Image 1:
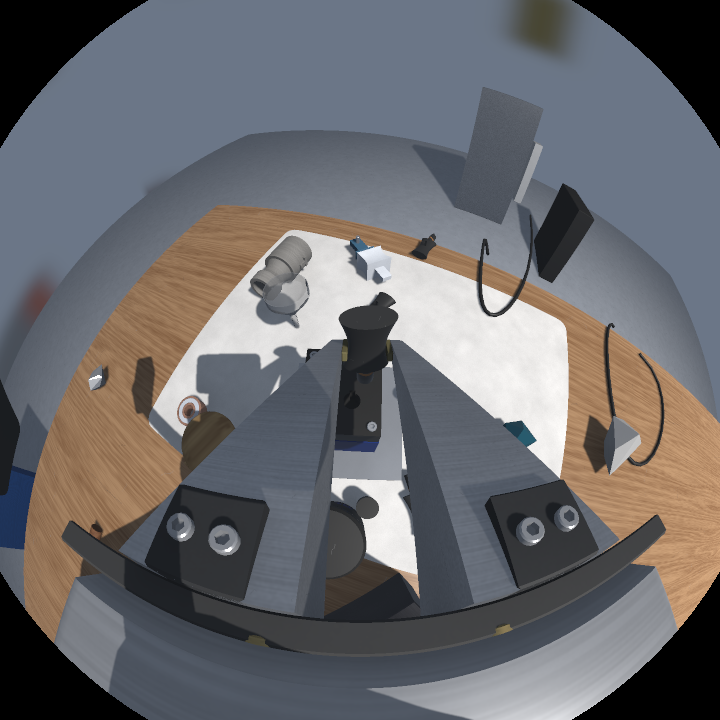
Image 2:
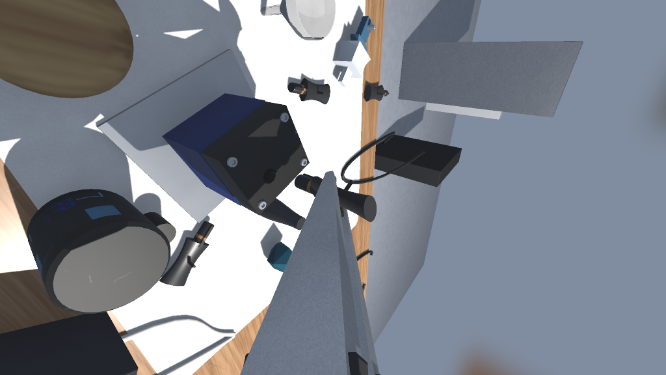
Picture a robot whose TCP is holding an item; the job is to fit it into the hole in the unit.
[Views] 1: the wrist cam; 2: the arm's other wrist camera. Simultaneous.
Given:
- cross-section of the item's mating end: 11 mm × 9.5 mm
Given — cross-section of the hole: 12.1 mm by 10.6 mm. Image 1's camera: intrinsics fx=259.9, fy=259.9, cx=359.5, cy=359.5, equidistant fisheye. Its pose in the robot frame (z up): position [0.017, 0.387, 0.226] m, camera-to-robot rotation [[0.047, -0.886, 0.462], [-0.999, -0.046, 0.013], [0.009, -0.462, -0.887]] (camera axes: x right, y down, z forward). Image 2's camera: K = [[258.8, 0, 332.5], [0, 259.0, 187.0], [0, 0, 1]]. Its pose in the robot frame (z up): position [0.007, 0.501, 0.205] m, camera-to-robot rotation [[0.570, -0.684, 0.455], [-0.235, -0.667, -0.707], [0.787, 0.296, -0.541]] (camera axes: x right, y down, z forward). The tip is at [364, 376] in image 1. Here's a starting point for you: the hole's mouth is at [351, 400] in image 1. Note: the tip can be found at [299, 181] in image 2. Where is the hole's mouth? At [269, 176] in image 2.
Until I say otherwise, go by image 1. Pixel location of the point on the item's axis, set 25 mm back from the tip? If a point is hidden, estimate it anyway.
[366, 355]
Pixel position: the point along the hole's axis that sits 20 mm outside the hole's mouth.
[351, 389]
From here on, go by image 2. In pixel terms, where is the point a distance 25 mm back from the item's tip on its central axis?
[328, 192]
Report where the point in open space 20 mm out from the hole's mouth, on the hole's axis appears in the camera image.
[290, 184]
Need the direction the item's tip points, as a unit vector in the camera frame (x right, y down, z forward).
[-0.79, -0.30, 0.54]
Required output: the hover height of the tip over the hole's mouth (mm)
16.3
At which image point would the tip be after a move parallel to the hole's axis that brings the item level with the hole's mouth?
[282, 174]
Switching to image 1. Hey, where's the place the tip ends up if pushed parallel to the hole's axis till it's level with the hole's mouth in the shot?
[364, 387]
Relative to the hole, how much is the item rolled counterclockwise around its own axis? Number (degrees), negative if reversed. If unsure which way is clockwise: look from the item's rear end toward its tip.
7.7
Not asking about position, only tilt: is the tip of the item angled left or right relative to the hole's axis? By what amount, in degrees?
0.0°
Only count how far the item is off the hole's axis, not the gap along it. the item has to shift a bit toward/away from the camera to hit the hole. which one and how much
toward, 8.9 mm
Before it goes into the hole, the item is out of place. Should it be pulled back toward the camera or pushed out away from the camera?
Pulled back
